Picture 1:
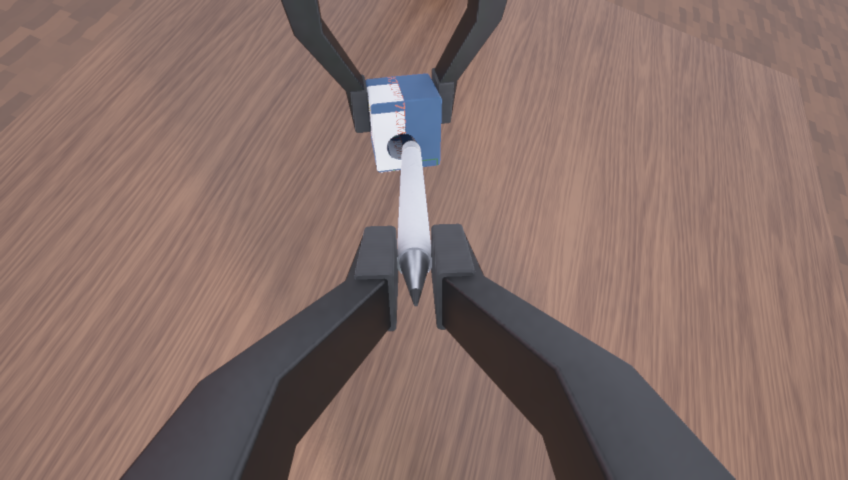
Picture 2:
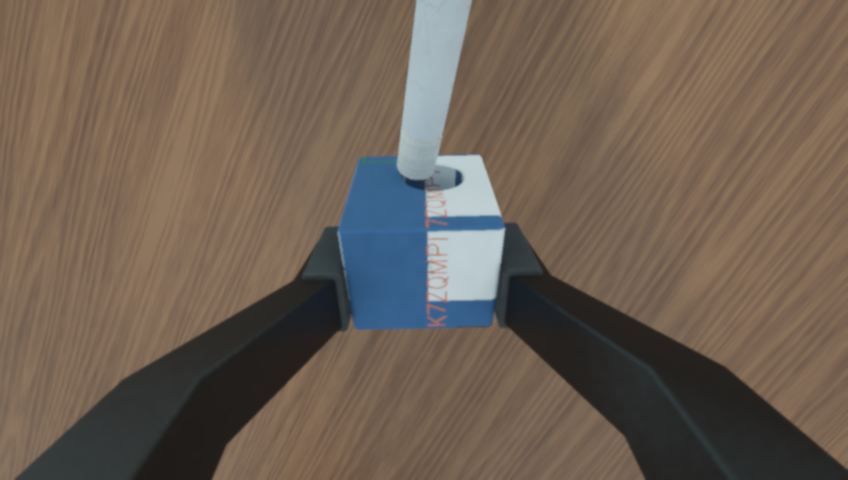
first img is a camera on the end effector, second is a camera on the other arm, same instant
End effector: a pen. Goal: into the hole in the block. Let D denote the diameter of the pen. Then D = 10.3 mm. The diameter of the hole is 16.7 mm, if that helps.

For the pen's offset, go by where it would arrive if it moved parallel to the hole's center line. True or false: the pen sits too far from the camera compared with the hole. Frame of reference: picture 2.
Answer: True
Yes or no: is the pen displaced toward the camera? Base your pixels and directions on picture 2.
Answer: No
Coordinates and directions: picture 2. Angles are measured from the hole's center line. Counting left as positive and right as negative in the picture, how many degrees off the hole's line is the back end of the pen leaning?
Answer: -9°
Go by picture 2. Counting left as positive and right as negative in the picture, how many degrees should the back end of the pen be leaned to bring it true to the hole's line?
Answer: 9°
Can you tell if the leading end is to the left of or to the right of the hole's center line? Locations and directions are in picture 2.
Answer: Left
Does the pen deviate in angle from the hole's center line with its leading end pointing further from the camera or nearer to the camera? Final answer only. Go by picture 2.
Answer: Further
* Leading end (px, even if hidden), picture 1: (411, 149)
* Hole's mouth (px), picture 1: (401, 147)
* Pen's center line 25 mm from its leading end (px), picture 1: (411, 163)
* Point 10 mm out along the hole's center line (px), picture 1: (404, 157)
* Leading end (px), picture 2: (415, 169)
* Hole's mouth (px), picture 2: (433, 176)
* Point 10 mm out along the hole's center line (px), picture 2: (433, 140)
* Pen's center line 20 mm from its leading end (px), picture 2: (426, 104)
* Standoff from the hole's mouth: 2 mm
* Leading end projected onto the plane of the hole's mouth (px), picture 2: (415, 174)
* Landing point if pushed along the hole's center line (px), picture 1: (410, 148)
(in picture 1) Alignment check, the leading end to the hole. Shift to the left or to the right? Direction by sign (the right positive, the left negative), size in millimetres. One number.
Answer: -5
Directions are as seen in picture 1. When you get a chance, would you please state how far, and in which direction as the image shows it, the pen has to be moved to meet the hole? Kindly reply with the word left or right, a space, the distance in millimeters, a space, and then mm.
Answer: left 5 mm
